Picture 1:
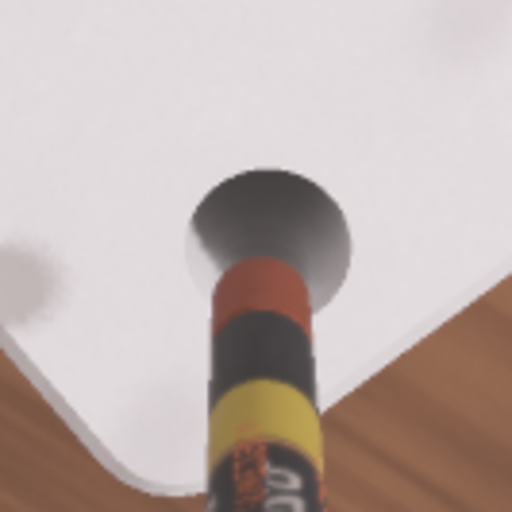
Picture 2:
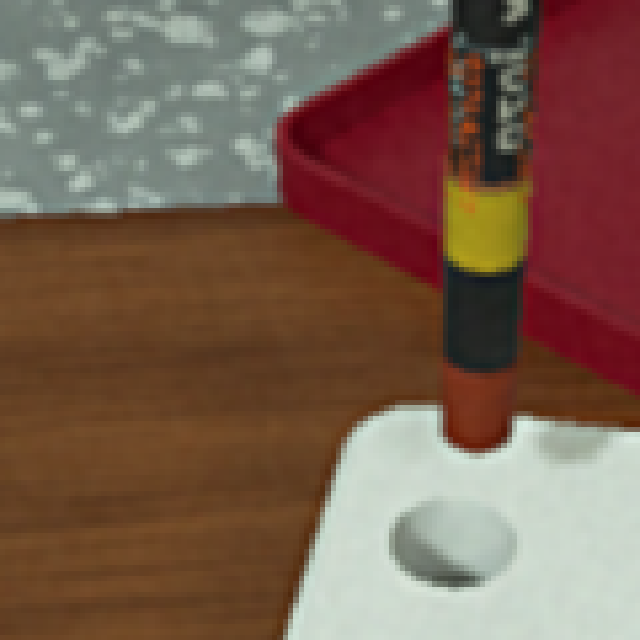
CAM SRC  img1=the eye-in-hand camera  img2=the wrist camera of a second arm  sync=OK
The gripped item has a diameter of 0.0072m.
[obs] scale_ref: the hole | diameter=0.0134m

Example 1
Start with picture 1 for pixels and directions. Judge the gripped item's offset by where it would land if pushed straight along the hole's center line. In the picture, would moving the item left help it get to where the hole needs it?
No
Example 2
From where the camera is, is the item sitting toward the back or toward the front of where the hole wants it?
front
